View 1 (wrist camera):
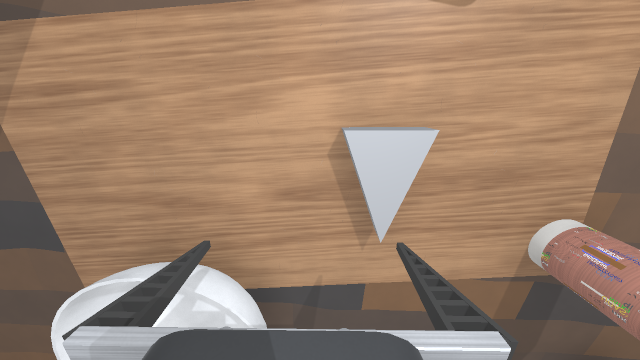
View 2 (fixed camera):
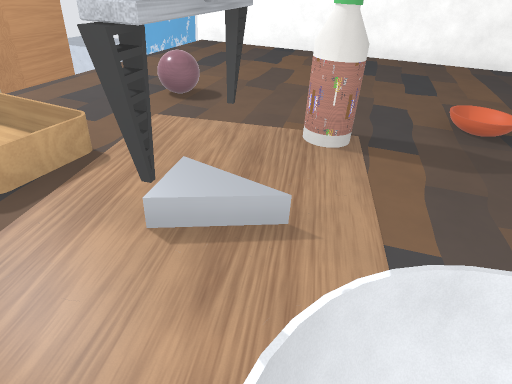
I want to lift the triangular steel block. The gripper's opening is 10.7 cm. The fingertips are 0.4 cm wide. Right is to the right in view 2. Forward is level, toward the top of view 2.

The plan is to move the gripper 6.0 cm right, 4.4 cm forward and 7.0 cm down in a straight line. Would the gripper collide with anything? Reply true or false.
false
